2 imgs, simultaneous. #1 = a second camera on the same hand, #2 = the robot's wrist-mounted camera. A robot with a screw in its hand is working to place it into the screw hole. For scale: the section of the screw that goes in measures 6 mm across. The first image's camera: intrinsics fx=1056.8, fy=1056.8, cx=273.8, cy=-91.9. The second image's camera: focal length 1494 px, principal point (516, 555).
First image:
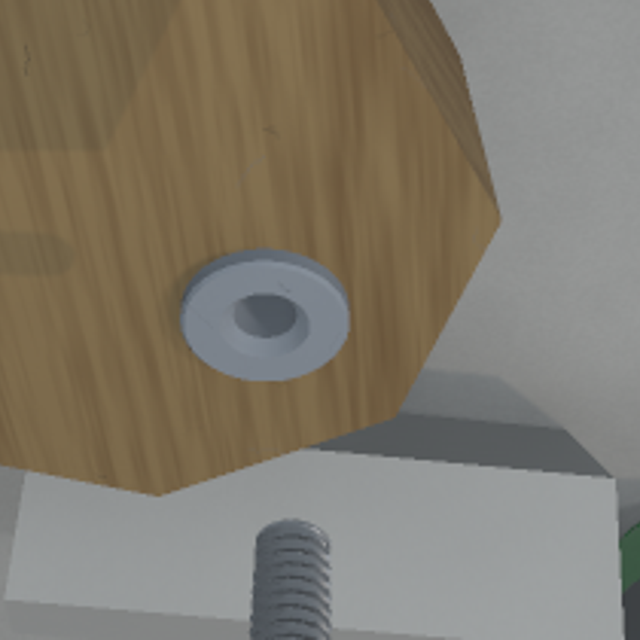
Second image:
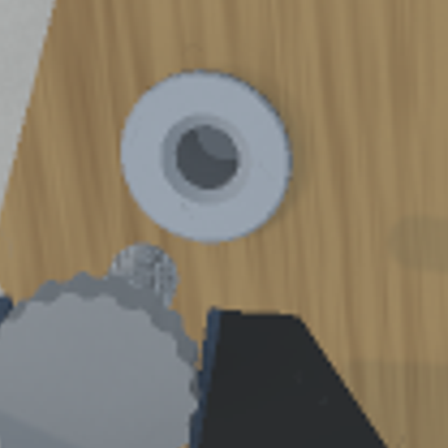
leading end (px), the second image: (145, 275)
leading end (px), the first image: (293, 541)
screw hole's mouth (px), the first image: (264, 326)
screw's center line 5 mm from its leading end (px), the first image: (291, 609)
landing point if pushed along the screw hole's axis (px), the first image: (291, 282)
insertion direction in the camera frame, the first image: [0.01, -0.46, 0.89]
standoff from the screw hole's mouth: 2.58 cm
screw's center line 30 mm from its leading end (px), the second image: (99, 374)
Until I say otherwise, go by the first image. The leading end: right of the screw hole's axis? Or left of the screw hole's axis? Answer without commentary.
right
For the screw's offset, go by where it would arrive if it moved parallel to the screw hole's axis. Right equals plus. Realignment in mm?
-2.6 mm
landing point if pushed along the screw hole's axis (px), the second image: (180, 218)
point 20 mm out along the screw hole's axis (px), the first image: (260, 517)
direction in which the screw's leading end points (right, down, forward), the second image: [-0.12, -0.40, 0.91]
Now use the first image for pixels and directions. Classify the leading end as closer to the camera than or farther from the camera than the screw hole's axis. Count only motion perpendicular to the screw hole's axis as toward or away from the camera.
closer
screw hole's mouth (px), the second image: (205, 159)
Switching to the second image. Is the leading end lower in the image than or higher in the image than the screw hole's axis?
lower
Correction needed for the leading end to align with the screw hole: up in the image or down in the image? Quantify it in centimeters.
up, 0.59 cm
